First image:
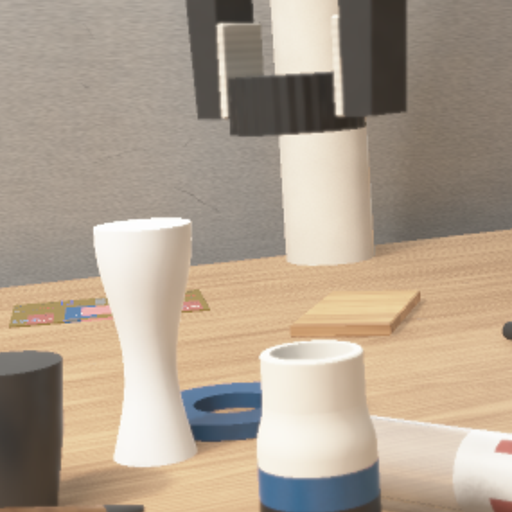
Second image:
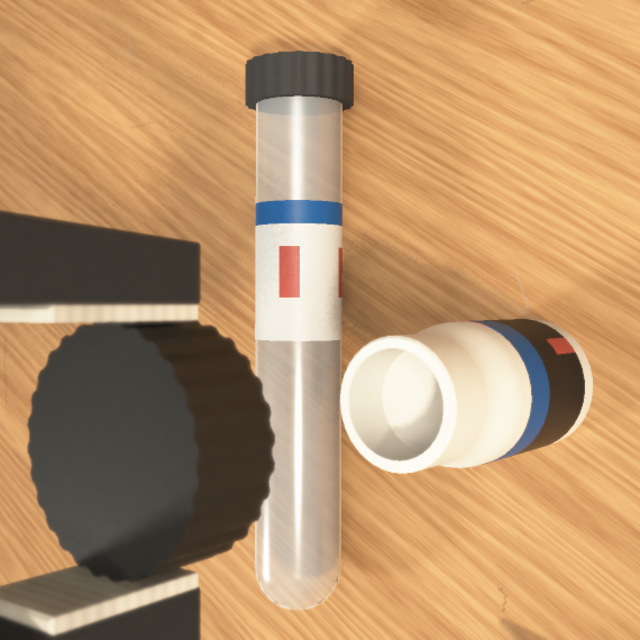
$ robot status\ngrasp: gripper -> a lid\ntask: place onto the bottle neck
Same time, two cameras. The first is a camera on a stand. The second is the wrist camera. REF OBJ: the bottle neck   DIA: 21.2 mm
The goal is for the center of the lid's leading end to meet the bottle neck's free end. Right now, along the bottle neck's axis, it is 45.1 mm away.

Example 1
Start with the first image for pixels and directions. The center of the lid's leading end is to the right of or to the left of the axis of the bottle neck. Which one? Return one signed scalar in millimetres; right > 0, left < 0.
-0.1
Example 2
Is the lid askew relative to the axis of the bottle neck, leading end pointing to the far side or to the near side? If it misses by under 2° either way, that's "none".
none
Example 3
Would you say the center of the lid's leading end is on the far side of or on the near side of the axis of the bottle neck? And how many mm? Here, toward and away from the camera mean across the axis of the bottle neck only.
Near side, 0.3 mm
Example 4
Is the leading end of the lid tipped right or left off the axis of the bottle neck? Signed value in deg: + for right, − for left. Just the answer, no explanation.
0
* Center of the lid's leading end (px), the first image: (298, 130)
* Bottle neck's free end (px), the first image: (311, 351)
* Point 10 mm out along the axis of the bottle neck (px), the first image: (308, 302)
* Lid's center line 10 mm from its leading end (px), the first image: (295, 81)
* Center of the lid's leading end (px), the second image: (183, 437)
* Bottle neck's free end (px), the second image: (394, 404)
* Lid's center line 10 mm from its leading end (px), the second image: (116, 448)
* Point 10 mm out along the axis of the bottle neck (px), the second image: (356, 410)
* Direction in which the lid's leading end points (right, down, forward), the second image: [0.62, -0.01, 0.78]
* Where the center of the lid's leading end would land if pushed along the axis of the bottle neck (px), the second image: (395, 403)
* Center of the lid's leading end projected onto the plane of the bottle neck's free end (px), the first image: (311, 351)
